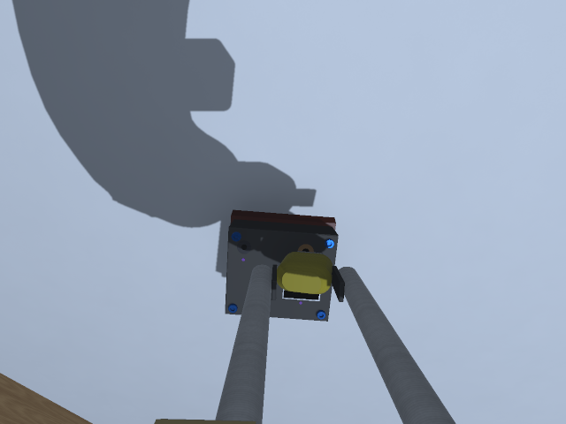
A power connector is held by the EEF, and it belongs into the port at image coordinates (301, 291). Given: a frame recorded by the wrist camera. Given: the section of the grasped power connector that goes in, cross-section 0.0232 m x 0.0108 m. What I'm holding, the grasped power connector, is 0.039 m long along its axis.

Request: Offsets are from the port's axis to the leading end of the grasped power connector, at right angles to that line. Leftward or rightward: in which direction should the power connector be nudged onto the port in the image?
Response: Leftward

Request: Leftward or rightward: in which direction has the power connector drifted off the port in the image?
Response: Rightward

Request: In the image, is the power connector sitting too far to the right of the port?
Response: Yes

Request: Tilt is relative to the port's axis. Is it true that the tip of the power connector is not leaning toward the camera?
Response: Yes

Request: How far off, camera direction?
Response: 21 mm too close to the camera.

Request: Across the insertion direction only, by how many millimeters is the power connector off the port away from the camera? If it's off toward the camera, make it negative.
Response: -21 mm

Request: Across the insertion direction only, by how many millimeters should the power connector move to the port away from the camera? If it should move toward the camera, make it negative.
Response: +21 mm

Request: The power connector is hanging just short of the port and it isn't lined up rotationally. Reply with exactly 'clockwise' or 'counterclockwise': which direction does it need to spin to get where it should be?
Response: clockwise

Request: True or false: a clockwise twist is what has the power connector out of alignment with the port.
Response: False

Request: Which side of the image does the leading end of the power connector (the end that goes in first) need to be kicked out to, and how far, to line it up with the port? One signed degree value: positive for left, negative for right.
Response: 11°
